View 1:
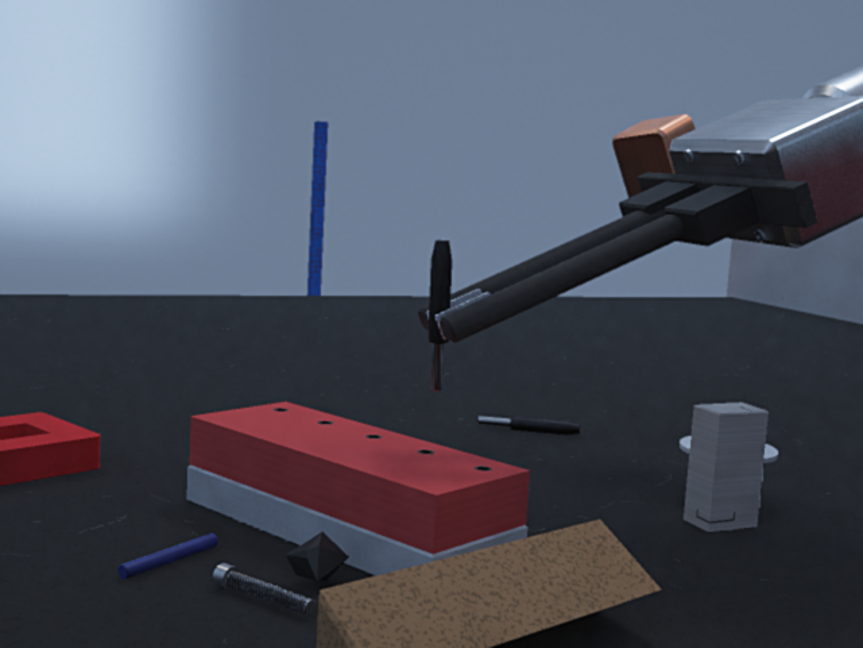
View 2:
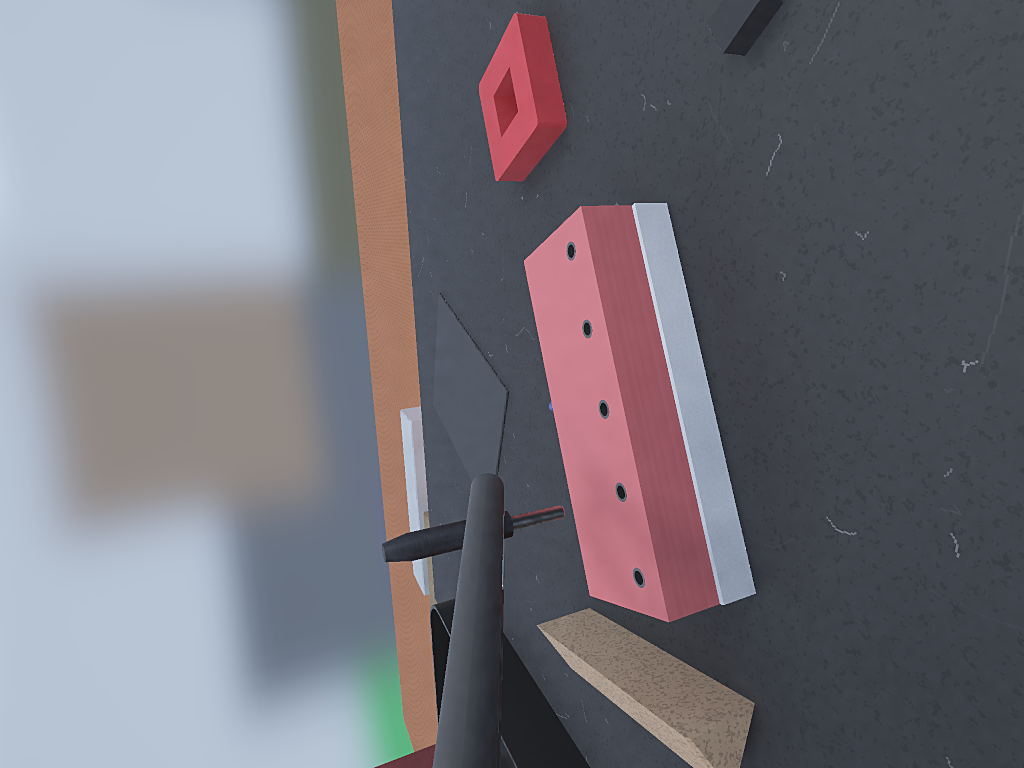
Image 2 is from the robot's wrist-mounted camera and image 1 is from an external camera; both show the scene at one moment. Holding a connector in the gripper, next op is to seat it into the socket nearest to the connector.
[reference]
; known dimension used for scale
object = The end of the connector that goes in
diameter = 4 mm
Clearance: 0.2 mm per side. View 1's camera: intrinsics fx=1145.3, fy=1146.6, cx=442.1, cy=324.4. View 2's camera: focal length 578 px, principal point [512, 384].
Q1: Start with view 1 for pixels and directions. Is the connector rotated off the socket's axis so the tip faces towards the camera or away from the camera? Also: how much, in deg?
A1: away, 0.4 deg
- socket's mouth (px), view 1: [426, 452]
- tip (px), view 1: [436, 390]
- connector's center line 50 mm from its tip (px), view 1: [441, 253]
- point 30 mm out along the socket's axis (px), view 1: [430, 371]
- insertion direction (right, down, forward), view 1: [-0.06, 0.99, 0.14]
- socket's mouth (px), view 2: [621, 492]
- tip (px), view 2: [562, 511]
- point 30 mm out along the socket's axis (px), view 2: [538, 512]
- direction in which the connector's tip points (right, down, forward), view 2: [0.92, -0.13, 0.37]
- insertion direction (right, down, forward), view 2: [0.91, -0.13, 0.39]
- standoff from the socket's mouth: 23 mm
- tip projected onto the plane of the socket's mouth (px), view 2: [625, 495]
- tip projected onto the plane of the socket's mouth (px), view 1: [432, 451]
